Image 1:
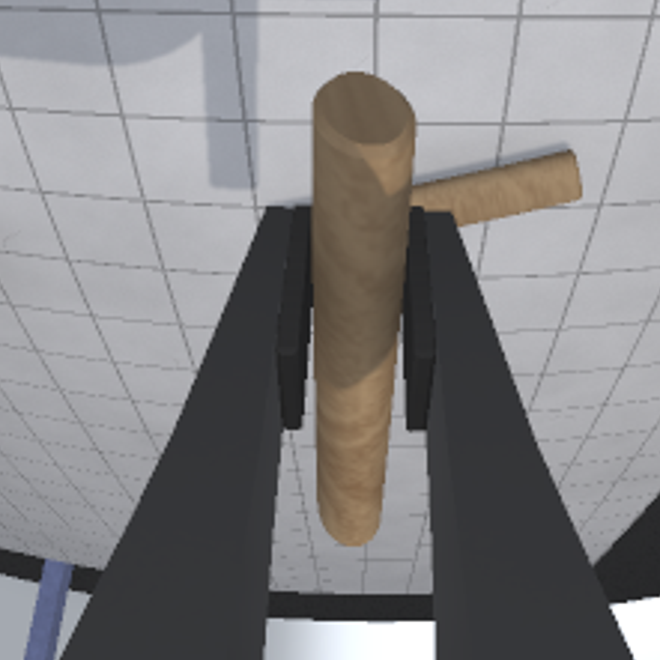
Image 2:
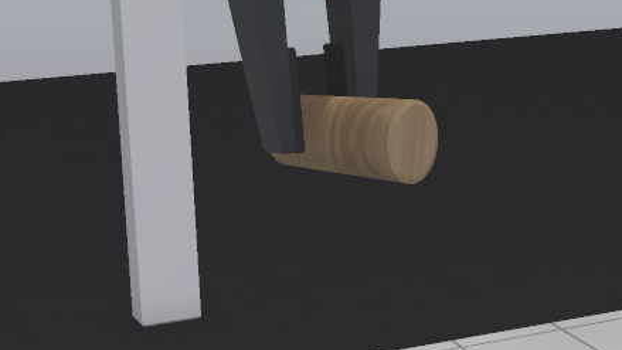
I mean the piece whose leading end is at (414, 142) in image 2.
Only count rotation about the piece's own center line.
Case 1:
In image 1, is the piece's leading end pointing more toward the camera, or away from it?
Away
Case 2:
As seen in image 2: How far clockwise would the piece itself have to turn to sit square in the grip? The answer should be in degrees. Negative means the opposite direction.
-10
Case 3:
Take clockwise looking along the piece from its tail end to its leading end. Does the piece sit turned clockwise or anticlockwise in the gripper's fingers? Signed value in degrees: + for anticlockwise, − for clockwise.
10
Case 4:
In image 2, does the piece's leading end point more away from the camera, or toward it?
Toward
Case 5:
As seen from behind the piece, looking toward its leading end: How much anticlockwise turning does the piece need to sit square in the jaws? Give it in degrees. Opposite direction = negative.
-10
